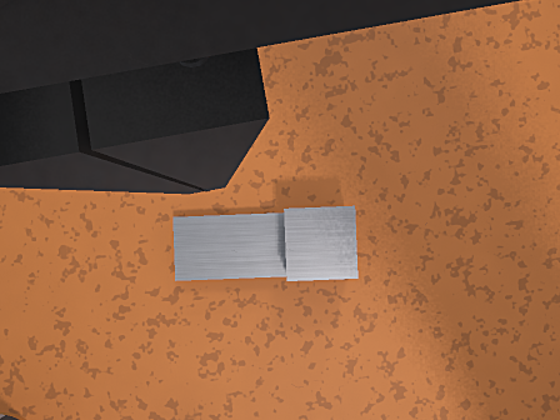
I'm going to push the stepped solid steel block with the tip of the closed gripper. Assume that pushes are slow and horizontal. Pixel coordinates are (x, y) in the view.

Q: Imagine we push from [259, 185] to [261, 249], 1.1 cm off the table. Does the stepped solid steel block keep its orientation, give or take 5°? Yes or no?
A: No

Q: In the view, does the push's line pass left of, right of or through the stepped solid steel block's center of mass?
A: Left of it
